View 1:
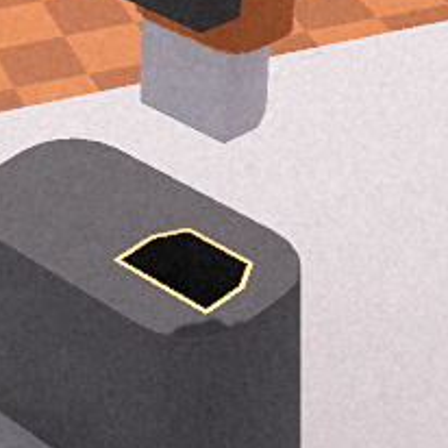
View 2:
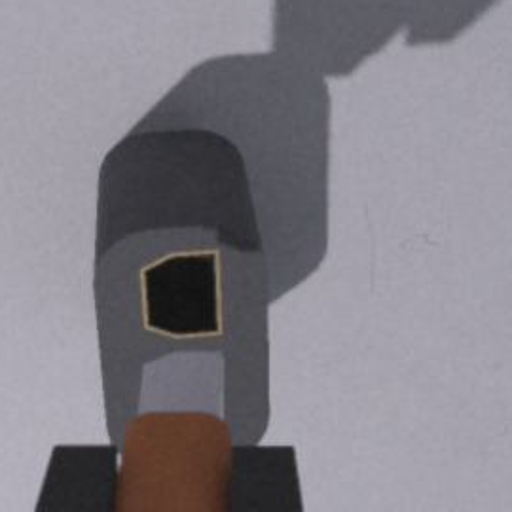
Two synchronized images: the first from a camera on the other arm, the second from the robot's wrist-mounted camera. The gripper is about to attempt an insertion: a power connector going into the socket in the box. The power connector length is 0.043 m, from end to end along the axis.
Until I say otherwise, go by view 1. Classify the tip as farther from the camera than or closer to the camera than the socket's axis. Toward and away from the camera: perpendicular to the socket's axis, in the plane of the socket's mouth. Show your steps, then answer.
View 1: tip at (209, 110), socket at (190, 265)
View 2: tip at (183, 393), socket at (181, 295)
Let g be the gap along the axis, d the offset away from view 1's camera, and s the offset to the right in view 1
s ≈ 3.2 mm
In view 1 it looks 21.4 mm out along the axis: 0.79 g + 0.61 d = 21.4
In view 2 it looks -0.8 mm across the axis (right is positive): -0.76 d - 0.65 s = -0.8
Solving: g = 28.4 mm, d = -1.7 mm
=> closer
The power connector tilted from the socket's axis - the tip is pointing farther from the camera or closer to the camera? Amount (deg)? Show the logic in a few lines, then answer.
Tip at (209, 110)
10 mm back along its center line: (211, 47)
If it were straight, that would be at (207, 50)
The difference has a component of 3.4 px farther from the camera
At about 3.82 px/mm, that's 3.4 / 3.82 = 0.9 mm
Its tail end leans asin(0.9 / 10) = 5° that way, so its tip points closer to the camera
=> closer, 5 degrees
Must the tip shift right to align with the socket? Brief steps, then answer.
Tip at (209, 110), socket at (190, 265)
Gap along the axis ≈ 28.2 mm
Pushed straight in, it lands at (212, 273)
Its miss has a component of 22.2 px right
Scale that way ≈ 6.96 px/mm
Offset = 22.2 / 6.96 = 3.2 mm
=> no
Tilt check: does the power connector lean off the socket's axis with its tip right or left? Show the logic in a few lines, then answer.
Tip at (209, 110)
10 mm back along its center line: (211, 47)
If it were straight, that would be at (207, 50)
The difference has a component of 3.9 px right
At about 7.36 px/mm, that's 3.9 / 7.36 = 0.5 mm
Its tail end leans asin(0.5 / 10) = 3° that way, so its tip points left
=> left
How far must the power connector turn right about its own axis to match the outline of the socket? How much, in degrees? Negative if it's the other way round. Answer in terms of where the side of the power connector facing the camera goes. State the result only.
2
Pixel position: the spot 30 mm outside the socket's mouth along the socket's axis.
(185, 93)
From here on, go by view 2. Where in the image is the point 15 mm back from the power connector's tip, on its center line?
(178, 472)
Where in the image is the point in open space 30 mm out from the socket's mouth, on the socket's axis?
(191, 419)
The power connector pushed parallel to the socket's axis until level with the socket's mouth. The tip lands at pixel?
(175, 279)
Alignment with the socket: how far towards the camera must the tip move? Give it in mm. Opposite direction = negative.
-3.5
